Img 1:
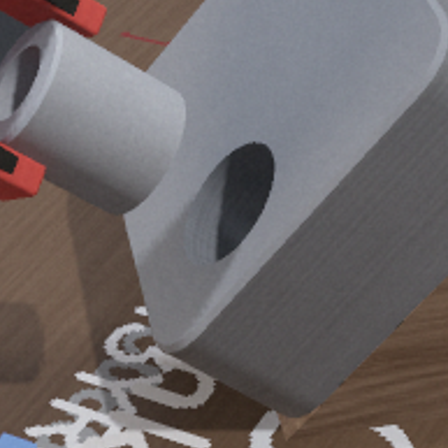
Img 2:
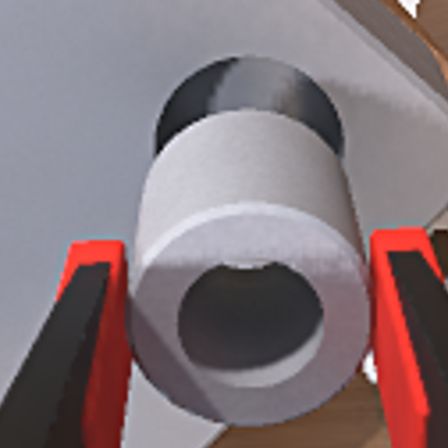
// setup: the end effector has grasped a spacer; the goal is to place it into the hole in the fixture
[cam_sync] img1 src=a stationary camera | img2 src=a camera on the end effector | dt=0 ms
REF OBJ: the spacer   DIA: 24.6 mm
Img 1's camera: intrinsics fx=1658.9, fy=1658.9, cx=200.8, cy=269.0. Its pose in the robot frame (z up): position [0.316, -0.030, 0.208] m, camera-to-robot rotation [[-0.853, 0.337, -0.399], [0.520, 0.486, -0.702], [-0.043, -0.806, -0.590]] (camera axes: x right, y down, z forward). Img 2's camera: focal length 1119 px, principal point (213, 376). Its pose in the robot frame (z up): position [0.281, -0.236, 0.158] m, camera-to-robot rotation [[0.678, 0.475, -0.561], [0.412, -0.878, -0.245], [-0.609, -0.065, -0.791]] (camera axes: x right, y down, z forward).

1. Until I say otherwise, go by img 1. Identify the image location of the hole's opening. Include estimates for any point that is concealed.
(228, 203)

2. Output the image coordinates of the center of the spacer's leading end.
(142, 152)

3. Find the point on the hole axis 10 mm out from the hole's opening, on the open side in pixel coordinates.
(186, 177)

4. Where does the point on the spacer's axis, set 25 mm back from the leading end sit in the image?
(24, 87)

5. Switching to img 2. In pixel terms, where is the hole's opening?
(248, 152)

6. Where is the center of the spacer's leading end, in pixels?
(246, 213)

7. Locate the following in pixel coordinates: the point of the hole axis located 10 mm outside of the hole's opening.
(247, 181)

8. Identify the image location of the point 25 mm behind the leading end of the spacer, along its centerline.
(250, 316)

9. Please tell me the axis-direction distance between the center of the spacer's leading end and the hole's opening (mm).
20 mm

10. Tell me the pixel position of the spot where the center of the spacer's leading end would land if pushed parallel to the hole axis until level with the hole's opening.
(249, 151)

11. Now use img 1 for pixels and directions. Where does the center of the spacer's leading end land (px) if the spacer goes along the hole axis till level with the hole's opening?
(228, 203)

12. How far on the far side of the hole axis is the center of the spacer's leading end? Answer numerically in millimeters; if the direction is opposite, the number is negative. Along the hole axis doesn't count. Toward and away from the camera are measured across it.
0

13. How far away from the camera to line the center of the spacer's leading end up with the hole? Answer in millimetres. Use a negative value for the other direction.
0

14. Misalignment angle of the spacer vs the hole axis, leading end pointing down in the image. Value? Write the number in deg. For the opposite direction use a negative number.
-2

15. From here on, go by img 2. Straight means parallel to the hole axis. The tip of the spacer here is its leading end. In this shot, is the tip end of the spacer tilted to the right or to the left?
It's tilted to the left.

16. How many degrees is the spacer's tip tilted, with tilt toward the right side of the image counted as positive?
-2°
